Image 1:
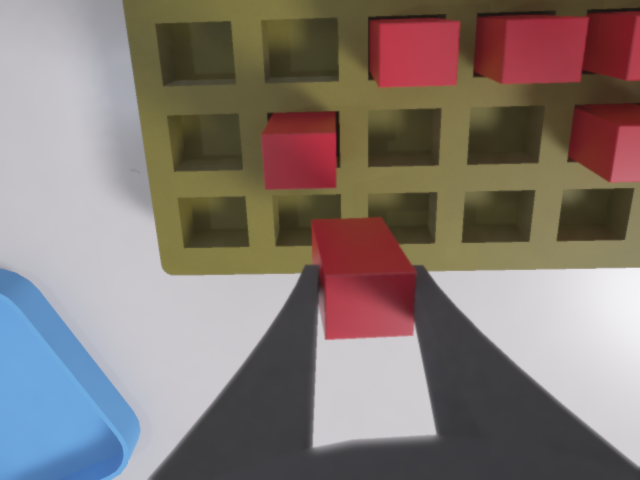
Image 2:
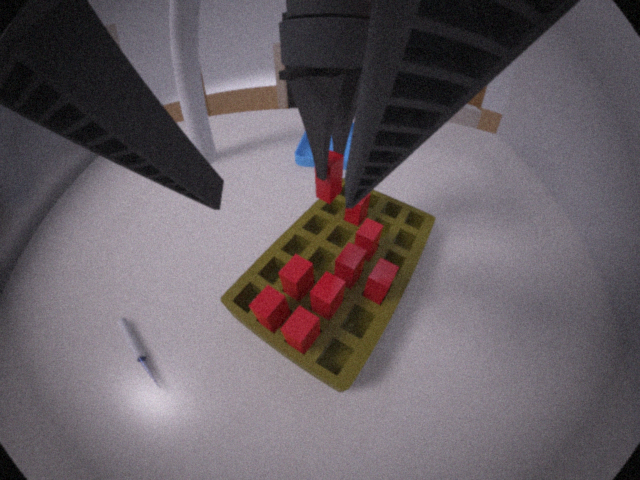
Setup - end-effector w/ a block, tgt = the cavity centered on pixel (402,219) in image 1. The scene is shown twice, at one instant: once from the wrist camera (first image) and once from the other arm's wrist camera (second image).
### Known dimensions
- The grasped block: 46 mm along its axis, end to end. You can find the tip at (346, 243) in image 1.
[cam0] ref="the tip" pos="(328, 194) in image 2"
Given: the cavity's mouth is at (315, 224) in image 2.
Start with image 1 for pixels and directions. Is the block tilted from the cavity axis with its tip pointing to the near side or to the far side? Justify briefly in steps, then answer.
Tip at (346, 243)
30 mm back along its center line: (360, 280)
If it were straight, that would be at (348, 287)
The difference has a component of 4.3 px to the near side
At about 3.42 px/mm, that's 4.3 / 3.42 = 1.3 mm
Its tail end leans asin(1.3 / 30) = 2° that way, so its tip points to the far side
Answer: far side
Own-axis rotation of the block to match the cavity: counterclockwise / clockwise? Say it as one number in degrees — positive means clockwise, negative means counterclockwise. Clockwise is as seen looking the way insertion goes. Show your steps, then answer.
Across its tip, its midline runs from (311, 245) to (380, 242)
Matched to the cavity, that would run from (311, 245) to (380, 241)
So it's rolled about 1° clockwise
Answer: -1
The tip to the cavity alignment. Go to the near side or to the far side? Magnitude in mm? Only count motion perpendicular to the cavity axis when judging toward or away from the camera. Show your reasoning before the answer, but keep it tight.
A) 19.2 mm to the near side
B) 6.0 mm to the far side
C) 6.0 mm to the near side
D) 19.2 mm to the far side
Image 1: tip at (346, 243), cavity at (402, 219)
Image 2: tip at (328, 194), cavity at (315, 224)
Let g be the gap along the axis, d the offset away from image 1's camera, and s the offset to the right in image 1
s ≈ -19.7 mm
In image 1 it looks 2.1 mm out along the axis: 0.36 g + 0.92 d + 0.12 s = 2.1
In image 2 it looks 30.0 mm out along the axis: 0.69 g + 0.32 d - 0.65 s = 30.0
Solving: g = 27.7 mm, d = -6.0 mm
Answer: B
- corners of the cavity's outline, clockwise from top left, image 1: (367, 193), (437, 192), (435, 243), (367, 244)
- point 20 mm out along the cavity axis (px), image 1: (408, 240)
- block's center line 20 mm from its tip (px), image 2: (329, 179)
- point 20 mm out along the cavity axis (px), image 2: (315, 210)
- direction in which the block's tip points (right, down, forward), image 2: [0.02, 0.54, 0.84]
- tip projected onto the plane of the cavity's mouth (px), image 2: (328, 214)
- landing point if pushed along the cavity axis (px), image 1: (344, 213)
